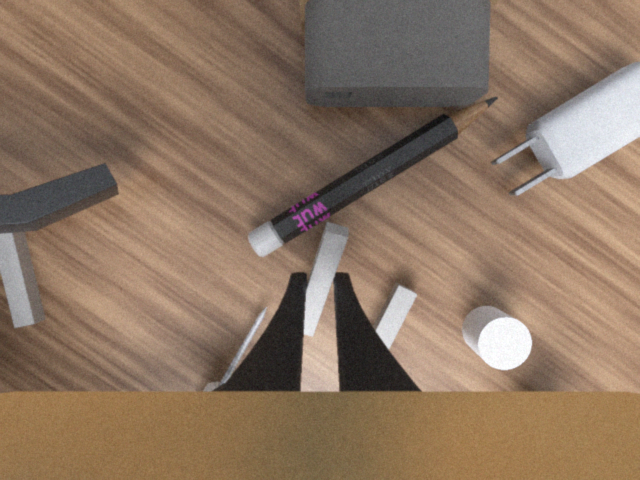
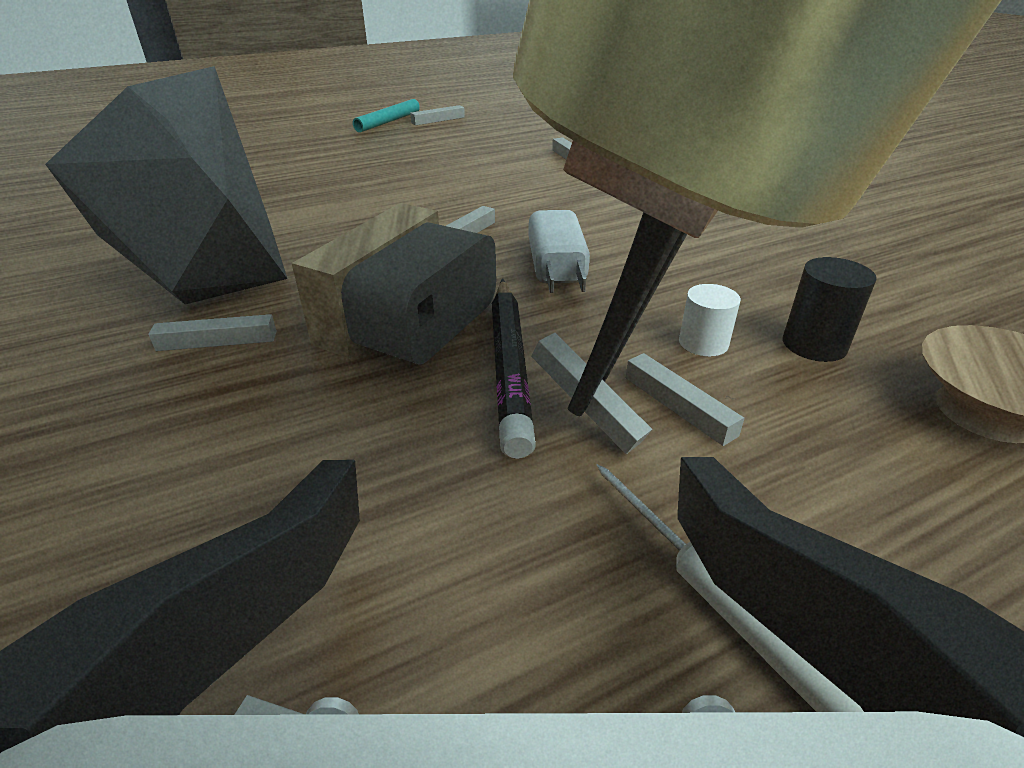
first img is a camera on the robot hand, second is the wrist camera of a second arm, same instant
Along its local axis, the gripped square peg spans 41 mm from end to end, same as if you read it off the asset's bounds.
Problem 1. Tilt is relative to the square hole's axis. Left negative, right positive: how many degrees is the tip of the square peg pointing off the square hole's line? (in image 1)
17°
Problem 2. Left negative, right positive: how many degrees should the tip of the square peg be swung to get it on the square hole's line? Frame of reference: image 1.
-17°
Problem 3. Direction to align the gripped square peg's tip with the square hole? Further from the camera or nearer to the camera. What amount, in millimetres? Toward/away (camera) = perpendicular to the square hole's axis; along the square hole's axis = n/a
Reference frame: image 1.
0.1 mm nearer
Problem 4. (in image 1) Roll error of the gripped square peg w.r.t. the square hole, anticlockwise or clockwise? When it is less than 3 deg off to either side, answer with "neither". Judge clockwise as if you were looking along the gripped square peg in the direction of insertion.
neither
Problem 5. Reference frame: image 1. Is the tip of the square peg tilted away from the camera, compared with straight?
No
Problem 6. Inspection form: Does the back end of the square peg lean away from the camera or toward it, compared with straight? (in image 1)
The back end leans 22° away from the camera.
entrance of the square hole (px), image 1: [337, 94]
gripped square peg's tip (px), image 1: [337, 229]
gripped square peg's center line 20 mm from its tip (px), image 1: [320, 279]
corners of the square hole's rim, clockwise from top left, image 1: [324, 91], [352, 91], [350, 97], [324, 97]
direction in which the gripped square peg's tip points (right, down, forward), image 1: [0.28, -0.86, -0.43]
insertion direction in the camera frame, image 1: [0.00, -1.00, -0.07]
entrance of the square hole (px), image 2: [426, 310]
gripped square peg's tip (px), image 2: [543, 344]
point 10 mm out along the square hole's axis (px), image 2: [451, 317]
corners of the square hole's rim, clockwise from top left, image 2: [417, 304], [432, 293], [434, 315], [419, 327]
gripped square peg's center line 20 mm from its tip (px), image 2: [588, 390]
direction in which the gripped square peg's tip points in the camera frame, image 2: [-0.65, -0.69, 0.31]
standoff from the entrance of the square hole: 43.2 mm
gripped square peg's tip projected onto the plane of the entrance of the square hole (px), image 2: [426, 310]
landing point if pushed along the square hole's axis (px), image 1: [337, 95]
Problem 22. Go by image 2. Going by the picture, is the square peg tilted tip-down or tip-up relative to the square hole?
tip-up
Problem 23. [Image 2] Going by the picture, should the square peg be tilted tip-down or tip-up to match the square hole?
tip-down
